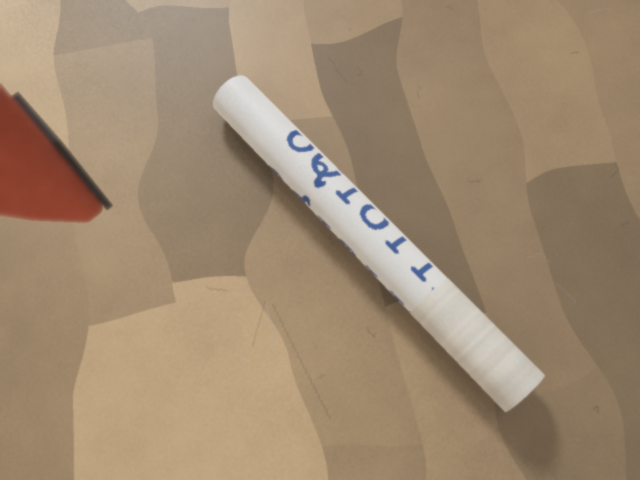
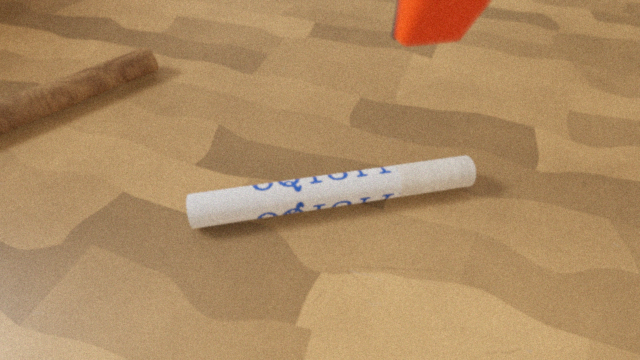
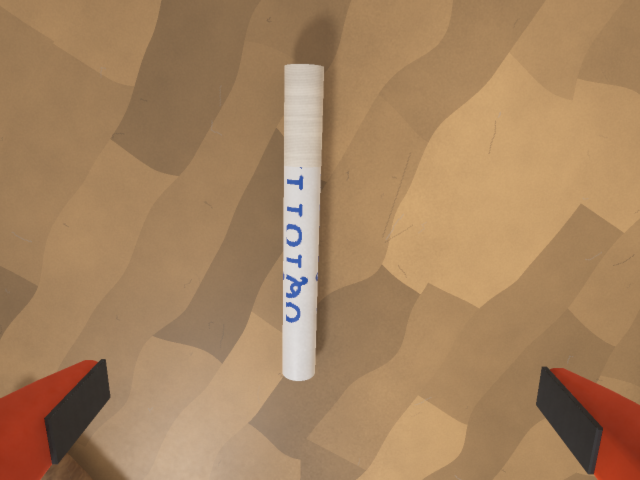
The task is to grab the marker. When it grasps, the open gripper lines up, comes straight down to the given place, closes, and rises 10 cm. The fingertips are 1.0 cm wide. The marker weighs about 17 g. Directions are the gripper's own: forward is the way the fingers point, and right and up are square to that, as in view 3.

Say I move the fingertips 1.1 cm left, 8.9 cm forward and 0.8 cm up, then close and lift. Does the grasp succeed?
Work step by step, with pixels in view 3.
Open fingertips: (184, 241) and (414, 244)
Their height above the table: 2.5 cm
Way in: clear.
Between the pads: nothing. They close 0.8 cm short of it.
Answer: No.
